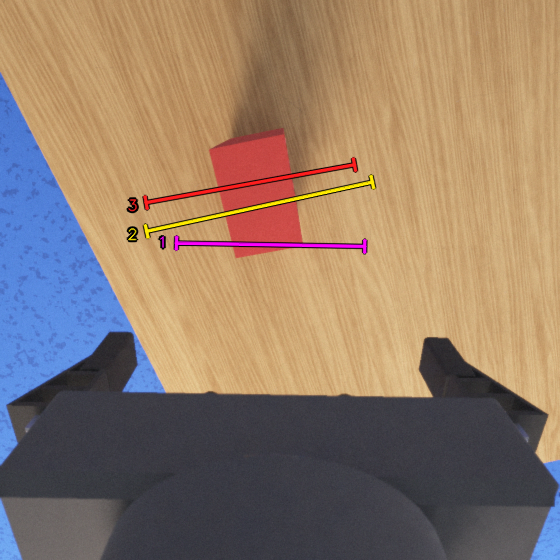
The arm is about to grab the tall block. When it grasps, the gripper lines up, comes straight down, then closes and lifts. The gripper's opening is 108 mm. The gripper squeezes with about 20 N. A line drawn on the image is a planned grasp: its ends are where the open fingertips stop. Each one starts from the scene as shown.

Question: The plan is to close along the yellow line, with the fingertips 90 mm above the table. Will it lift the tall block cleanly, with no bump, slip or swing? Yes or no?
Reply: No

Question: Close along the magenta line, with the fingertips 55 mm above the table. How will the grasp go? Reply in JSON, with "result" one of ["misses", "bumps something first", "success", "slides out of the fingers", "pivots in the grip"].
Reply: {"result": "slides out of the fingers"}
